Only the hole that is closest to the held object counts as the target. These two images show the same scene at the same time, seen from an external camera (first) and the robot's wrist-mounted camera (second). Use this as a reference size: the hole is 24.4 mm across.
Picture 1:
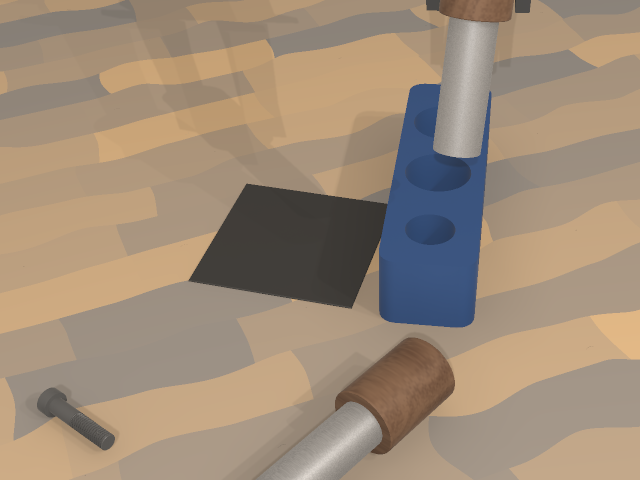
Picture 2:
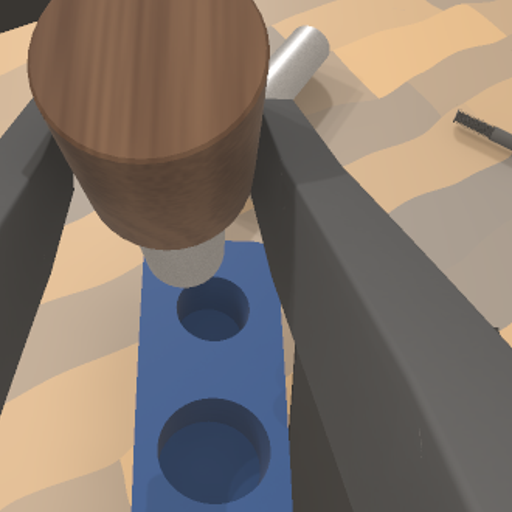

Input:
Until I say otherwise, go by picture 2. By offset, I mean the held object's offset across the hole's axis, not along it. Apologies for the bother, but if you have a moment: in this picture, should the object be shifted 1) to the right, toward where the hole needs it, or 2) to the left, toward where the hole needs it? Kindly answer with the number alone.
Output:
1
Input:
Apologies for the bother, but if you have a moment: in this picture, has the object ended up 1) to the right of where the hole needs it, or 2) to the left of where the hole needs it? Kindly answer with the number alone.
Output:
2
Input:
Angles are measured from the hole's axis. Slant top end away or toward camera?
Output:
away
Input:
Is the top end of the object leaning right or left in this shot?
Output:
Left.
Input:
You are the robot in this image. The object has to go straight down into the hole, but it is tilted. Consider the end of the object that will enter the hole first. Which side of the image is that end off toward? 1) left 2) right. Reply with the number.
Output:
2
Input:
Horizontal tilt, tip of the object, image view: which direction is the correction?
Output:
Left
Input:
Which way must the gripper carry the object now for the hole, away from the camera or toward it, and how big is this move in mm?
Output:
Away from the camera, 5.0 mm.
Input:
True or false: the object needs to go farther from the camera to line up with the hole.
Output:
True
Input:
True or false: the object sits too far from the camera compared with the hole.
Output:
False
